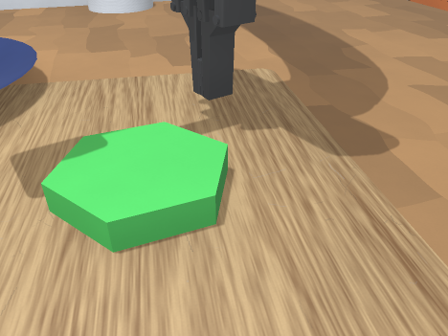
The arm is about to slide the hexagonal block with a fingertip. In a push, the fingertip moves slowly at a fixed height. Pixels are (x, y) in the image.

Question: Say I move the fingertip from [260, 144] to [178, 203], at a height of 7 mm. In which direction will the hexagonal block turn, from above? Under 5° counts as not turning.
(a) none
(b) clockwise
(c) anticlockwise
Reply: b
